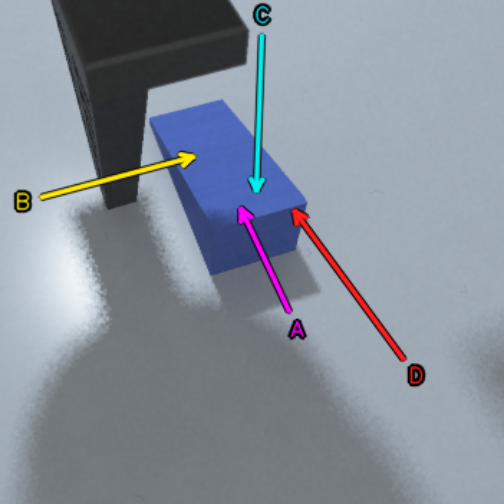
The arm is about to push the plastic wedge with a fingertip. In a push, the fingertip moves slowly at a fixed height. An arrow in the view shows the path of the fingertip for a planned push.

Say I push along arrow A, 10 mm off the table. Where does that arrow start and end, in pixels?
From [289, 310] to [241, 209]

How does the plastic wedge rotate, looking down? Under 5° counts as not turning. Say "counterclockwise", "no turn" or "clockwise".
no turn
